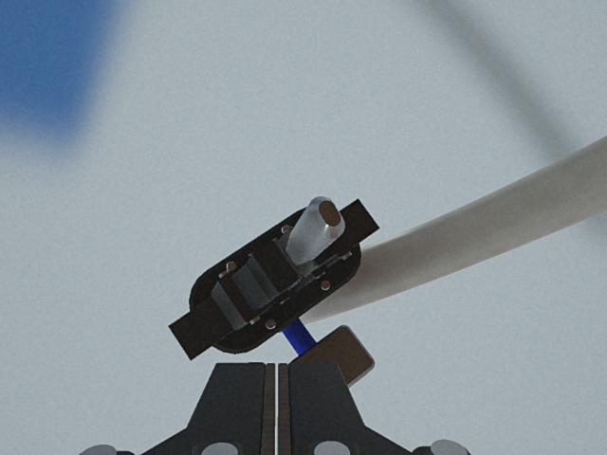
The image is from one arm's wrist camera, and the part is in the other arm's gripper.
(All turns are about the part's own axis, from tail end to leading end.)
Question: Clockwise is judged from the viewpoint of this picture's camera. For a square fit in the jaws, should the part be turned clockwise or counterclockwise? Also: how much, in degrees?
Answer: 6° counterclockwise
